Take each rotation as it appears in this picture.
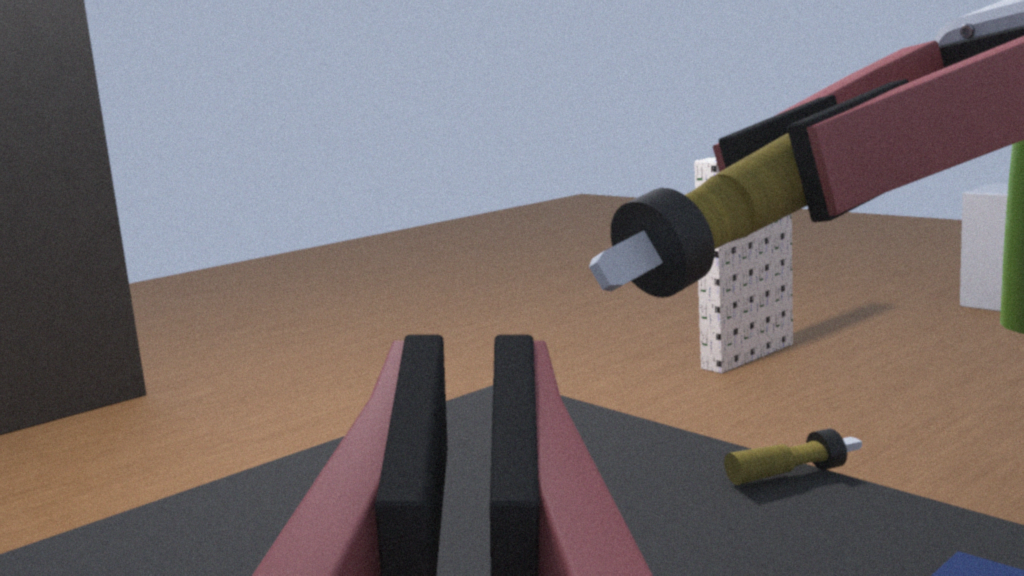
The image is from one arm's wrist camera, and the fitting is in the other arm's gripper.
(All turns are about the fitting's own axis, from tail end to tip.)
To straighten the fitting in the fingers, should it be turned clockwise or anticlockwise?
Clockwise
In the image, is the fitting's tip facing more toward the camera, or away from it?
Toward
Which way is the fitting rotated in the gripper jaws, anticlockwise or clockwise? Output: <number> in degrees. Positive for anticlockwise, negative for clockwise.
18.5
